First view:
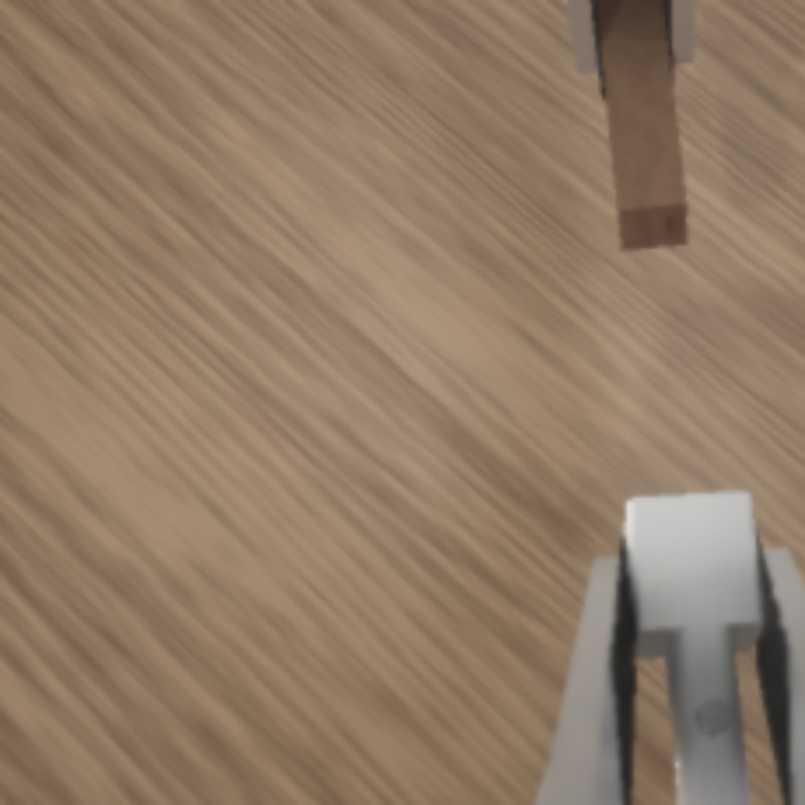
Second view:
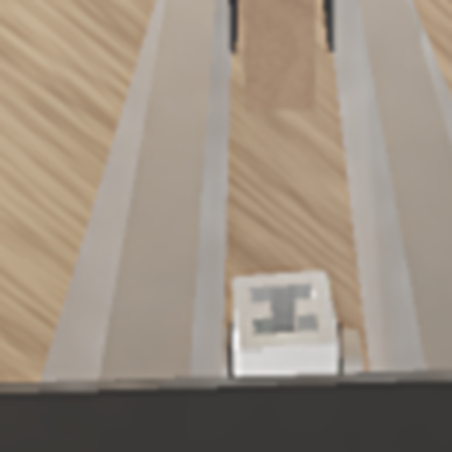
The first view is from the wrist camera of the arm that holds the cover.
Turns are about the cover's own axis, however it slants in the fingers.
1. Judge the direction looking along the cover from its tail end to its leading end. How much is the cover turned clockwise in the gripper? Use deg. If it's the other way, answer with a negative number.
4
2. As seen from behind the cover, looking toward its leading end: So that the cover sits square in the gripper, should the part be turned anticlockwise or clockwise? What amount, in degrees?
Anticlockwise, 4 degrees
